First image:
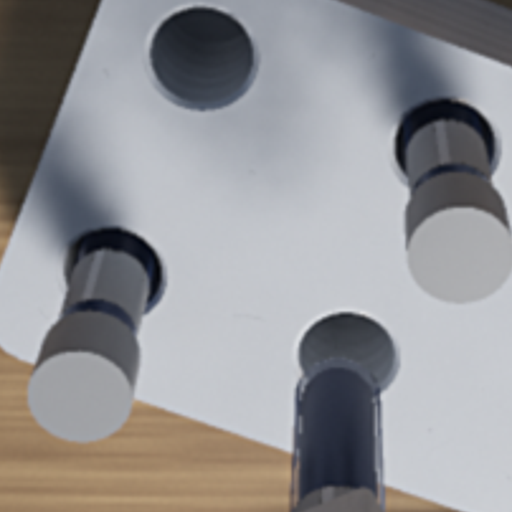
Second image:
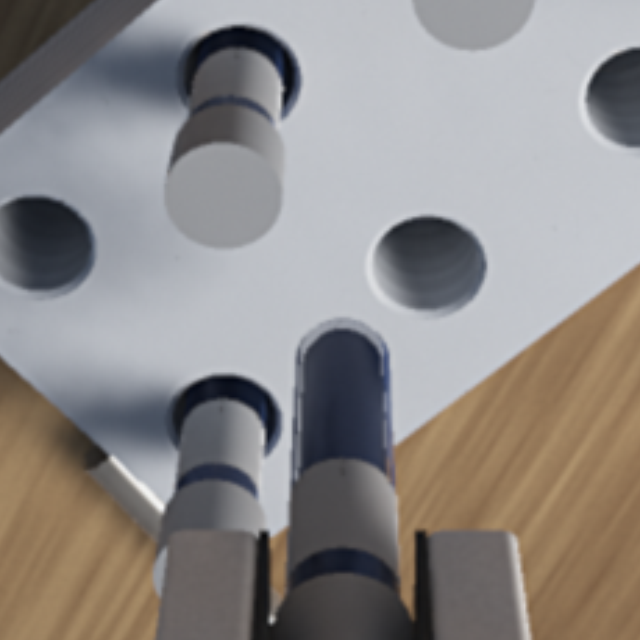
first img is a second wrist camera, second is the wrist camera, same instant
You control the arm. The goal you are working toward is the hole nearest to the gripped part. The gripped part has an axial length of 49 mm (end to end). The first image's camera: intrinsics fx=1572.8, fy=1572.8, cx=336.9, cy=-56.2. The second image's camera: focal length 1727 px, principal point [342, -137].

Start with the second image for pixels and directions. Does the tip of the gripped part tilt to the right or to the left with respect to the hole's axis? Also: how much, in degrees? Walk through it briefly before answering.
Tip at [342, 354]
30 mm back along its center line: [342, 547]
If it were straight, that would be at [342, 547]
The difference has a component of 0.2 px to the right
At about 10.99 px/mm, that's 0.2 / 10.99 = 0.0 mm
Its back end leans asin(0.0 / 30) = 0° that way
Final answer: 0°
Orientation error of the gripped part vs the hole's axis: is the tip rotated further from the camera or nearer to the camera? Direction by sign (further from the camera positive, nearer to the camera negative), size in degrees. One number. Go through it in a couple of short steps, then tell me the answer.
If it were straight, the gripped part would be seen about 34° from end-on
It's seen about 34° from end-on
Its back end leans 34 - 34 = 0°
Final answer: 0
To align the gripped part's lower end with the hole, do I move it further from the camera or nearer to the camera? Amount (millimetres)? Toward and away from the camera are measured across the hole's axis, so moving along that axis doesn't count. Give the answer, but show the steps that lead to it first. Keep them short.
The second image: tip at [342, 354], hole at [426, 266]
The first image: tip at [337, 391], hole at [346, 357]
Let g be the gap along the axis, d the offset away from the second image's camera, and s the offset to the right in the second image
s ≈ -9.9 mm
In the second image it looks 8.5 mm out along the axis: 0.52 g + 0.85 d + 0.04 s = 8.5
In the first image it looks -1.1 mm across the axis (right is positive): -0.88 d + 0.47 s = -1.1
Solving: g = 23.7 mm, d = -4.0 mm
Final answer: further, 4.0 mm
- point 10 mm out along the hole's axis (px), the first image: [346, 401]
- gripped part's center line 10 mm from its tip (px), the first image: [337, 444]
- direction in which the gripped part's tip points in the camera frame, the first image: [0.00, -0.31, 0.95]
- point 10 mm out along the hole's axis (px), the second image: [430, 313]
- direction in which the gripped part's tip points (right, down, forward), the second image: [0.00, -0.31, 0.95]
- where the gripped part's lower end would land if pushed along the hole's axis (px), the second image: [342, 240]
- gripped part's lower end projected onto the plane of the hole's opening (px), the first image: [337, 287]
